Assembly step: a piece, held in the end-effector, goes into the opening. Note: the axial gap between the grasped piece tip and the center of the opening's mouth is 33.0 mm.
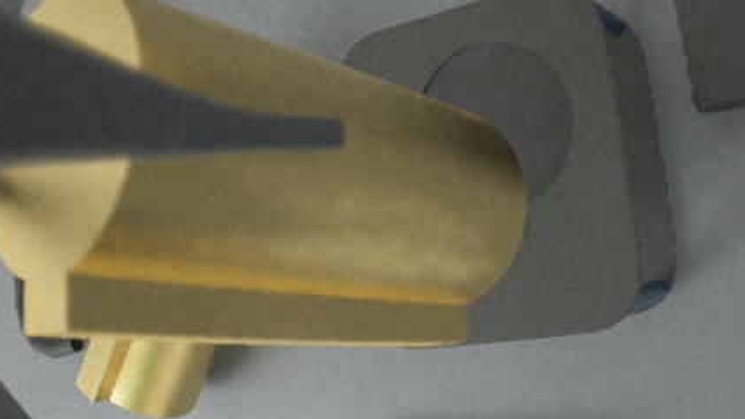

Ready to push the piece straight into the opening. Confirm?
No. Swing the piece's rear end 7 deg toward the bottom of the picture and 8 deg toward the viewer, pivoting on its tip. Move the piece 18 mm toward the top of the picture and 6 mm away from the viewer. Then guide it straight in.
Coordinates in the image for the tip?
(438, 210)
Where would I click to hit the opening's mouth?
(490, 126)
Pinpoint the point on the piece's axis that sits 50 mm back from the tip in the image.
(244, 169)
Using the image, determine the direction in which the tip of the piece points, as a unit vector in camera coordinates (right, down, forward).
[0.69, 0.15, 0.71]
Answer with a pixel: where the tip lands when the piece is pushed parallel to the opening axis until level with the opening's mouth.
(507, 209)
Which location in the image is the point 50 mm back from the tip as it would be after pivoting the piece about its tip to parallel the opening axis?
(273, 211)
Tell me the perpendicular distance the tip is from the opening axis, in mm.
19 mm
